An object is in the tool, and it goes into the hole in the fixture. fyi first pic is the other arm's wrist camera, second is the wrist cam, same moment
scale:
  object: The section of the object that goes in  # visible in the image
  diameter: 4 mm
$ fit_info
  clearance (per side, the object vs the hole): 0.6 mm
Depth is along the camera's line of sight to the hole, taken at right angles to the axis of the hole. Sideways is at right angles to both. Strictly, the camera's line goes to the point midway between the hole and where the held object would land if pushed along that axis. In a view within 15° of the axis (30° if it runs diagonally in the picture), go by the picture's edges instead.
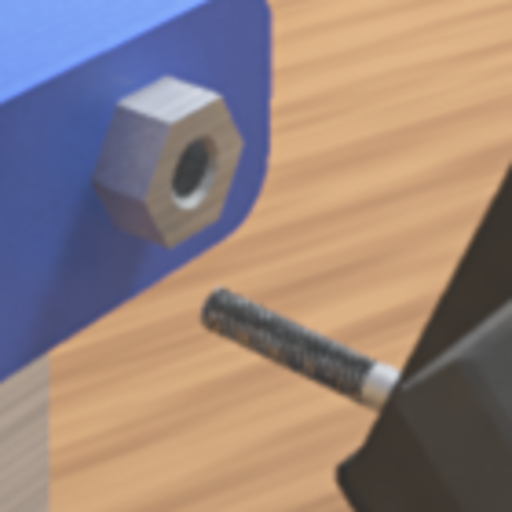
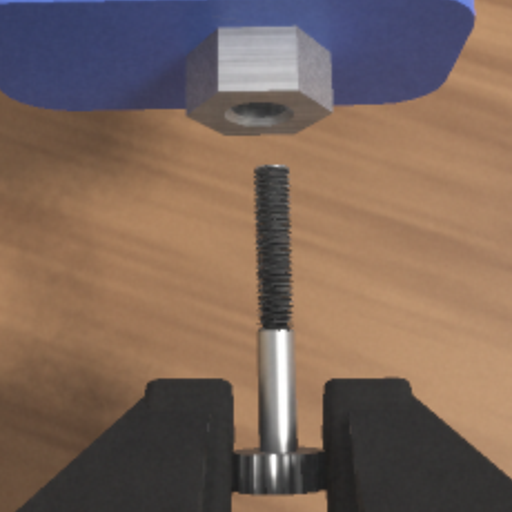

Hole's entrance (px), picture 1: (195, 172)
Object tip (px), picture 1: (212, 307)
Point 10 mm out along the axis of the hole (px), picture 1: (289, 207)
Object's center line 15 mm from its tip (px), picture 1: (353, 375)
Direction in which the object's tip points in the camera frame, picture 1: [-0.81, -0.23, 0.54]
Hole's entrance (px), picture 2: (259, 114)
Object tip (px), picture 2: (271, 168)
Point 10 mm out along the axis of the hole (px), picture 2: (261, 220)
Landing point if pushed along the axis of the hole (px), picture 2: (271, 156)
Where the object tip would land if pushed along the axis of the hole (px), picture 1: (201, 302)

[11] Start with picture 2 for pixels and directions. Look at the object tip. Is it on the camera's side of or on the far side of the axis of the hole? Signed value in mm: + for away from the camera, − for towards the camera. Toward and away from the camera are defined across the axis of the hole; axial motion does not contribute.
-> 13

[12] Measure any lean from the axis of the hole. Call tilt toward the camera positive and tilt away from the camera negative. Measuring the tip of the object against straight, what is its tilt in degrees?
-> +3°

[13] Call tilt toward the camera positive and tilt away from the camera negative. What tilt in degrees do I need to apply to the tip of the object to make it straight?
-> -3°

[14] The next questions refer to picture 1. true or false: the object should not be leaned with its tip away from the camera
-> false

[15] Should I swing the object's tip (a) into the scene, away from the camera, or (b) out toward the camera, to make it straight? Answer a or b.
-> a
